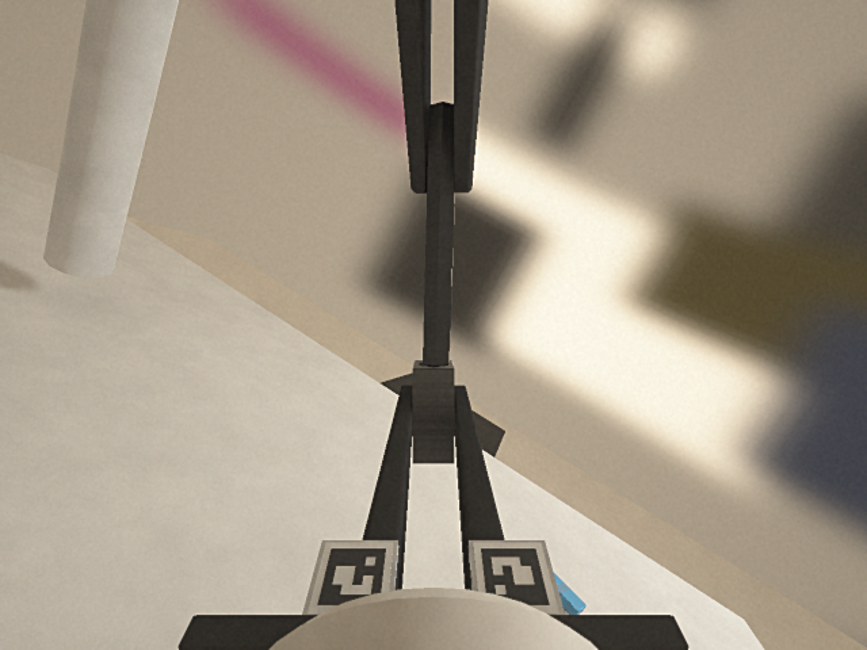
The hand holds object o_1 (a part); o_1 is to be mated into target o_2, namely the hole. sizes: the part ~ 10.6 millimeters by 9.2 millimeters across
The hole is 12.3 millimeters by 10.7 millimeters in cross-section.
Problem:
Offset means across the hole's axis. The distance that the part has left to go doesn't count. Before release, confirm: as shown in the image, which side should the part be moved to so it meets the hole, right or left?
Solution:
Left
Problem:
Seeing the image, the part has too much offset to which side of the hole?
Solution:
The right
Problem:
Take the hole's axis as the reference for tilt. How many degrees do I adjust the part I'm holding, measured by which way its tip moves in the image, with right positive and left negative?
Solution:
1.6°
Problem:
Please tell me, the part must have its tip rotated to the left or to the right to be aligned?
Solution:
To the right.
